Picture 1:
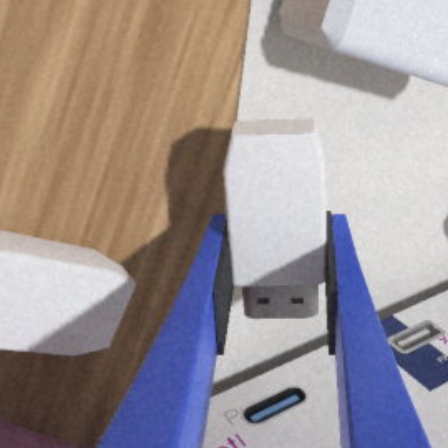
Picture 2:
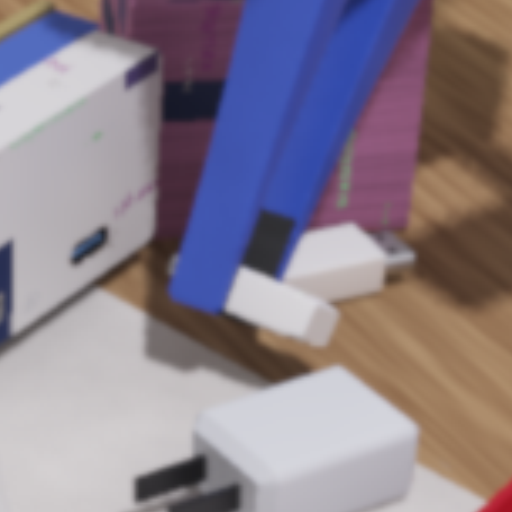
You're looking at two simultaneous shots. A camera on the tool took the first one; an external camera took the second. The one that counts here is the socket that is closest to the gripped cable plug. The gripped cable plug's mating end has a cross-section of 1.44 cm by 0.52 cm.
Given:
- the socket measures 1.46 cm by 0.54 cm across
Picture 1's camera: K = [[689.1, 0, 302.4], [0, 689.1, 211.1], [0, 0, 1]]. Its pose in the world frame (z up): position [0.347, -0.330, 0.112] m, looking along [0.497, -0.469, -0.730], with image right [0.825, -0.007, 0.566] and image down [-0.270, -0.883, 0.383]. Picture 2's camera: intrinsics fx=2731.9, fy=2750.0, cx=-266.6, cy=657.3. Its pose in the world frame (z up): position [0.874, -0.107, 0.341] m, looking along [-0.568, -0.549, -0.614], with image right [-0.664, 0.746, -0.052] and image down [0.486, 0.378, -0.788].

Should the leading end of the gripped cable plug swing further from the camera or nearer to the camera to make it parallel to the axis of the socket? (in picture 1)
Further
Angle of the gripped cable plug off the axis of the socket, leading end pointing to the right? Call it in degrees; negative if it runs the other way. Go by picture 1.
1
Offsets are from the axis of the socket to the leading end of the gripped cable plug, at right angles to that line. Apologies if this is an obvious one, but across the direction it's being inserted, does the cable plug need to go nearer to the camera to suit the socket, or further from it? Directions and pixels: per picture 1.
further
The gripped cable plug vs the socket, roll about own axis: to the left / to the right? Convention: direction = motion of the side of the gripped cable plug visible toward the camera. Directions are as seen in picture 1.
Left
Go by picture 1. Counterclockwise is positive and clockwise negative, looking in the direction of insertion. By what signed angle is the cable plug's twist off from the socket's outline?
-34°
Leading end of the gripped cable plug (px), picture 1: (281, 311)
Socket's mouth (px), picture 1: (275, 404)
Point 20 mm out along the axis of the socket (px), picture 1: (272, 329)
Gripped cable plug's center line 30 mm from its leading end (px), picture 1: (275, 166)
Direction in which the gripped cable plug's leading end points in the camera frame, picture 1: [0.02, 0.90, 0.43]
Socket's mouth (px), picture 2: (89, 246)
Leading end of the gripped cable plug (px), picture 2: (183, 267)
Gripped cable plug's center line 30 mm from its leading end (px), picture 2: (293, 314)
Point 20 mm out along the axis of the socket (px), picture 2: (159, 271)
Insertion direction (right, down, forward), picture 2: [-0.75, -0.38, 0.55]
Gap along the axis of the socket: 26 mm
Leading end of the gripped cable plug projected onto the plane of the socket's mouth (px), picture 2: (89, 233)
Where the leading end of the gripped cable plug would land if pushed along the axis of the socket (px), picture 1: (284, 414)
